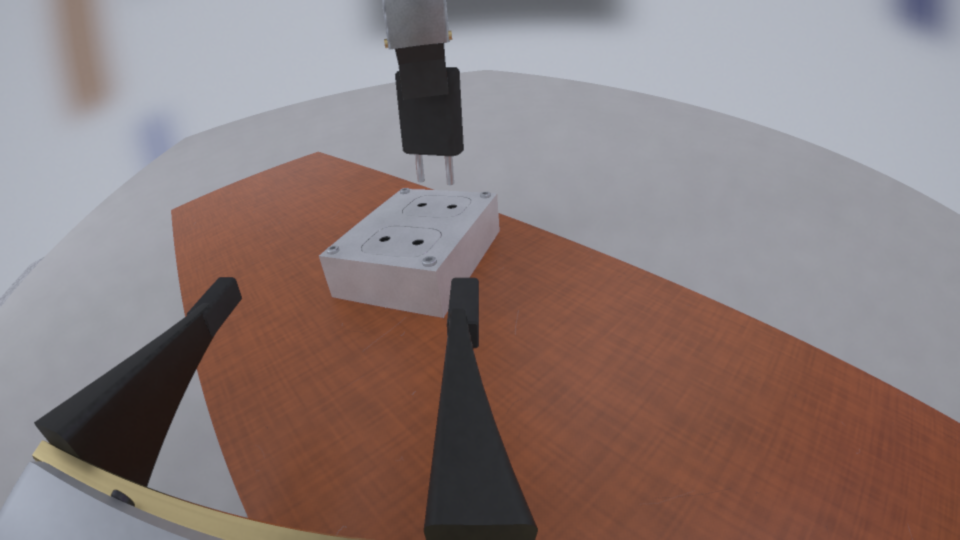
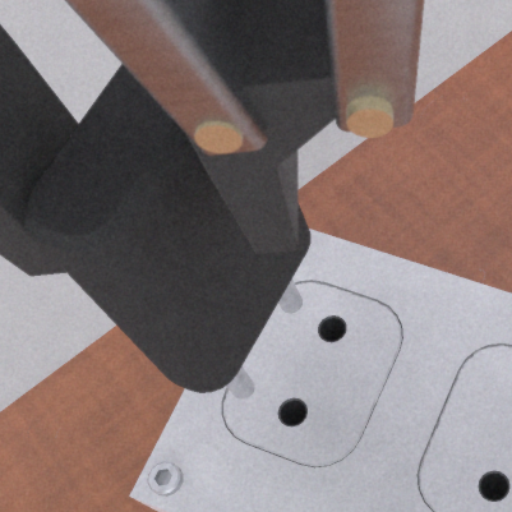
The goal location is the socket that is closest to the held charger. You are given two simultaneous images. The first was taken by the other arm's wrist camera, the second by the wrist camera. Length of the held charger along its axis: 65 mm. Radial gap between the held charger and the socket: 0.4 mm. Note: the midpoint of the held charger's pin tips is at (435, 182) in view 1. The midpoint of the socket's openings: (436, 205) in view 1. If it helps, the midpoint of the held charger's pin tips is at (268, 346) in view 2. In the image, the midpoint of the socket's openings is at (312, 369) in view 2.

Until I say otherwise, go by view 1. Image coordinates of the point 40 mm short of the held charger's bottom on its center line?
(429, 114)

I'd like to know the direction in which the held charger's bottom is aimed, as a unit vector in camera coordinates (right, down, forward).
[0.04, 0.83, 0.55]

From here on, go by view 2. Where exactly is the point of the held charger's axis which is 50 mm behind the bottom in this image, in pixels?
(173, 194)

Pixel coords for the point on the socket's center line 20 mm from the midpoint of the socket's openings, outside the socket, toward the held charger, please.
(287, 330)

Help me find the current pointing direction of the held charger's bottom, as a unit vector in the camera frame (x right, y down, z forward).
[0.07, 0.39, 0.92]

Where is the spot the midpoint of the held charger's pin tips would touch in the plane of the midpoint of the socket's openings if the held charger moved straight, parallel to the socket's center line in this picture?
(284, 368)

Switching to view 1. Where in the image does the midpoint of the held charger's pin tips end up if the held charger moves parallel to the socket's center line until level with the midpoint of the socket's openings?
(438, 201)

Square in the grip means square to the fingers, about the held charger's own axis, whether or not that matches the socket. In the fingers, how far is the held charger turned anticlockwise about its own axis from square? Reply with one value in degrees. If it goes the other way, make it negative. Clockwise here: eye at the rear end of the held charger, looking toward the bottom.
-28

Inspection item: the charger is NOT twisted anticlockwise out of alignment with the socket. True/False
True

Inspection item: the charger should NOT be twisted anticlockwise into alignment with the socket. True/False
False

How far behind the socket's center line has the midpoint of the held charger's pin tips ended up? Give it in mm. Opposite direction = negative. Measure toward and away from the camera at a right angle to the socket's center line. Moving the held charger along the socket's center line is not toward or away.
5.7

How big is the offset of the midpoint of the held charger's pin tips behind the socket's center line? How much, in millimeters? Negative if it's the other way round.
5.7

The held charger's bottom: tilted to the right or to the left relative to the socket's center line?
left

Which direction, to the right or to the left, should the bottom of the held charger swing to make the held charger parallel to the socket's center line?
right
